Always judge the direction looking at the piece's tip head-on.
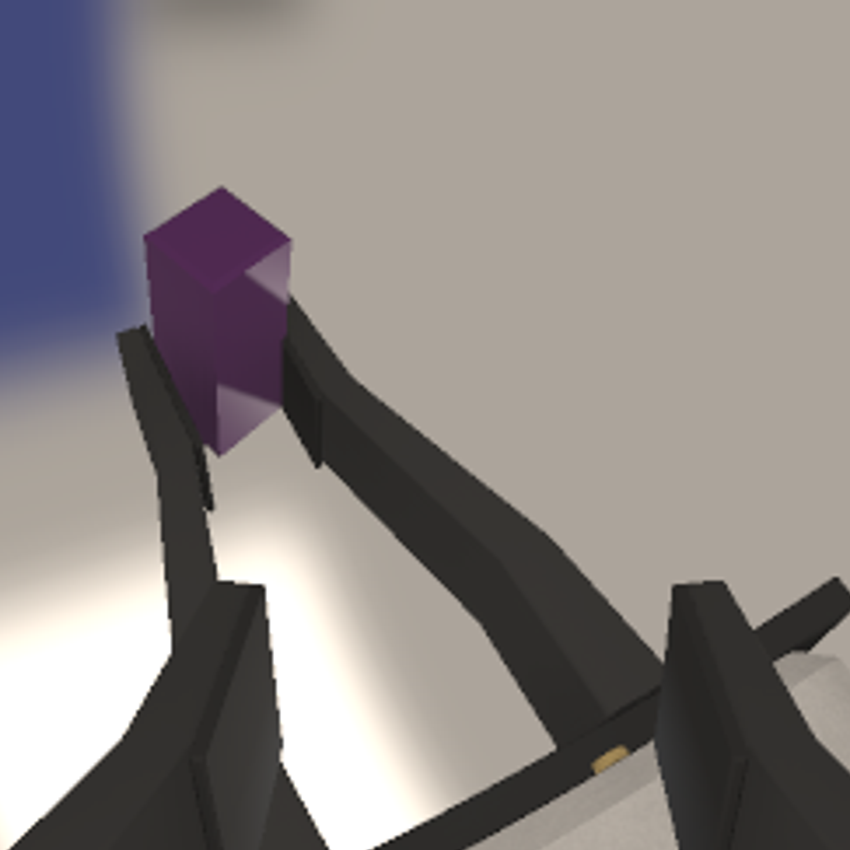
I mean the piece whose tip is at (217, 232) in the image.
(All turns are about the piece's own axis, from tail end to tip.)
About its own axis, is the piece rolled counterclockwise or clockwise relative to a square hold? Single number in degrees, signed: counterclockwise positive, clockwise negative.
+20
